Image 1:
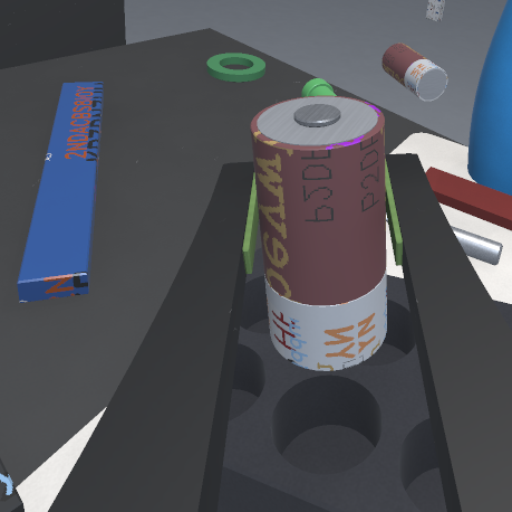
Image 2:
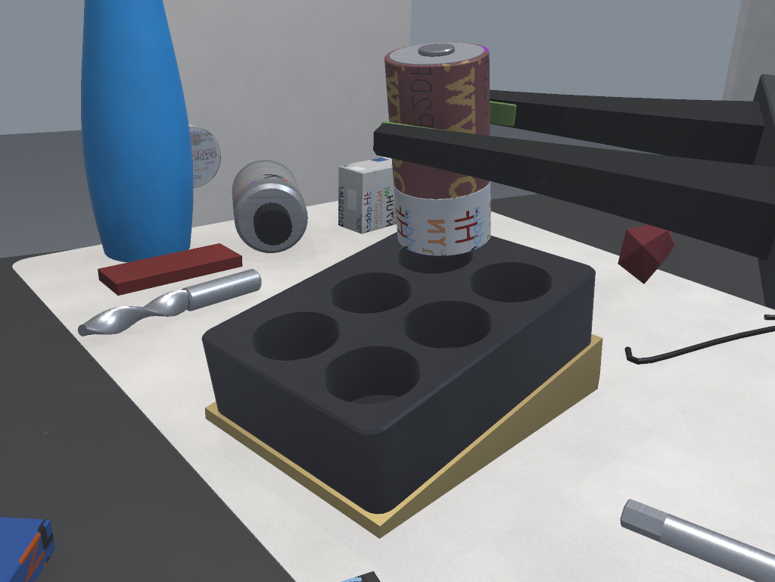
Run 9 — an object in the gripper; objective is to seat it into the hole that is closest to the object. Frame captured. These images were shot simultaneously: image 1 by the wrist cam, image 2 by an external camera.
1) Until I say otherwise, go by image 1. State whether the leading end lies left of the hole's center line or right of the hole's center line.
Right
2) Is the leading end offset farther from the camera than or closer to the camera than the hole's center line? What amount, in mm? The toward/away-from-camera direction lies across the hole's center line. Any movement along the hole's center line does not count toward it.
Farther, 0.3 mm
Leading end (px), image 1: (328, 325)
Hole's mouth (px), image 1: (326, 420)
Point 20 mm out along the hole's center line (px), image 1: (322, 354)
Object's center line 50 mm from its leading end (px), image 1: (317, 118)
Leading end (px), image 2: (444, 235)
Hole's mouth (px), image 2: (447, 323)
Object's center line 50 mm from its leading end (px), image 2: (436, 52)
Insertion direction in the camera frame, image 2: [0.07, 0.87, 0.49]
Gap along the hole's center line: 27.8 mm
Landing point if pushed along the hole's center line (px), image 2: (447, 320)
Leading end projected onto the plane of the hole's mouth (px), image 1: (333, 418)
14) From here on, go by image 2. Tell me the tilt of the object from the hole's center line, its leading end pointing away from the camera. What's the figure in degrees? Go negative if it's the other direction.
0
